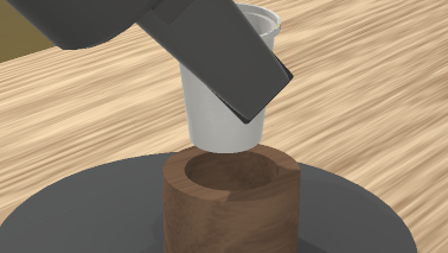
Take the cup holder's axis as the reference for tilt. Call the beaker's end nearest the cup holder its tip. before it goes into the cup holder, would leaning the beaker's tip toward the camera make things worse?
no

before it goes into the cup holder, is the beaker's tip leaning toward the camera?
no

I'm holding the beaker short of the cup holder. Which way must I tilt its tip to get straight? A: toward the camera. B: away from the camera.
A

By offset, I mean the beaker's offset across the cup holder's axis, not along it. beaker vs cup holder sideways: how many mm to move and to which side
2 mm, right

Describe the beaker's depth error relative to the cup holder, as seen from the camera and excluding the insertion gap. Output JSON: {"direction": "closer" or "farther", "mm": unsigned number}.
{"direction": "farther", "mm": 4}
